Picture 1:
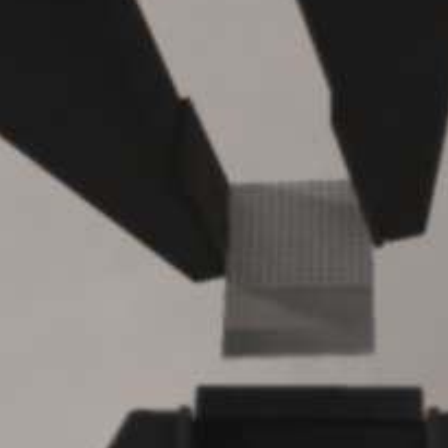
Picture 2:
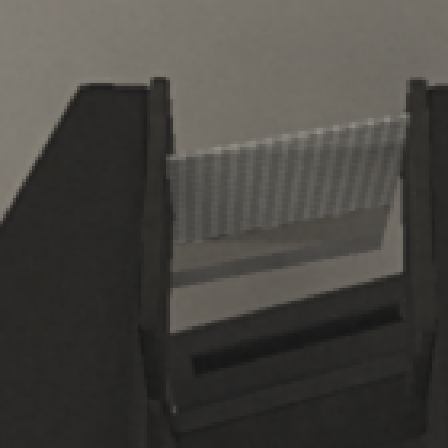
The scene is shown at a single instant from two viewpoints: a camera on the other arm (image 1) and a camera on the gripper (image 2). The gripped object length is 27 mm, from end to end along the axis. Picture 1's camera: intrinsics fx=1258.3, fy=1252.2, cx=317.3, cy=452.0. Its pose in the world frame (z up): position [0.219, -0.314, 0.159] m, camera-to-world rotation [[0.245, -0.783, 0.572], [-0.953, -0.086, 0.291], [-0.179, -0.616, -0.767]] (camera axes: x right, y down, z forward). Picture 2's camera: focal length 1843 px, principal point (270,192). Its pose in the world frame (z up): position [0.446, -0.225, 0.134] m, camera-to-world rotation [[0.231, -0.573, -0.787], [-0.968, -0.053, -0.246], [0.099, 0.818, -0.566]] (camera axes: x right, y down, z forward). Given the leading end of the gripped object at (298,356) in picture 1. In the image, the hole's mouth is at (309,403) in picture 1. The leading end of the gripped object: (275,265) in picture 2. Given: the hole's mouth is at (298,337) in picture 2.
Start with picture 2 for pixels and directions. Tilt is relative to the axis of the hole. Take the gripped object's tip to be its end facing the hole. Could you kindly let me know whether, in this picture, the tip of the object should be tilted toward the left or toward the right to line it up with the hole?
The tip should be tilted toward the right.
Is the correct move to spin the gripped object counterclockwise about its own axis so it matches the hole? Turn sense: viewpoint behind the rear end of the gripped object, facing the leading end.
Yes
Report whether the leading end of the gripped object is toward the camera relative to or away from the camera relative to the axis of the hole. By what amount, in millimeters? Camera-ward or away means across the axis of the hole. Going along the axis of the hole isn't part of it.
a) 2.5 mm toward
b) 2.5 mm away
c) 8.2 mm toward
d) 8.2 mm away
b
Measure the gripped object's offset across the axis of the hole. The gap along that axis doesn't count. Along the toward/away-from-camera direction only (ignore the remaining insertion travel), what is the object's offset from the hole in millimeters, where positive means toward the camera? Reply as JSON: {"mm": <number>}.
{"mm": -2.5}
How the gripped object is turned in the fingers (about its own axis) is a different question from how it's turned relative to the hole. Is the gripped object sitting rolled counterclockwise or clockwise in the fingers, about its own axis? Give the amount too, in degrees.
12.8 degrees counterclockwise
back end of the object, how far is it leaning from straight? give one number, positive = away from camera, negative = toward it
-6.5°
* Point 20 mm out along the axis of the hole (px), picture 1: (310,274)
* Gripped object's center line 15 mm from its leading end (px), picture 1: (299,256)
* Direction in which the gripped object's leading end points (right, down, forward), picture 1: [0.00, 0.89, -0.45]
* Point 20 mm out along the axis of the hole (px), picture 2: (303,233)
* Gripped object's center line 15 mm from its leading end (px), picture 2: (284,198)
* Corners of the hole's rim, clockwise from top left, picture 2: (192,357), (398,302), (403,318), (197,373)
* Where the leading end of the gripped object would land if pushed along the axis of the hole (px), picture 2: (274,312)
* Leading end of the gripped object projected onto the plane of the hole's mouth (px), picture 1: (297,418)
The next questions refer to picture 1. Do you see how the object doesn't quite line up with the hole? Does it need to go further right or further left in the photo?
It needs to go further right.
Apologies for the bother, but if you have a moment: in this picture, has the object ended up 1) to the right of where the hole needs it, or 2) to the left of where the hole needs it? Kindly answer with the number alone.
2
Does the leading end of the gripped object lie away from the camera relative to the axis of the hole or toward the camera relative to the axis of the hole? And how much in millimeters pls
3.1 mm away
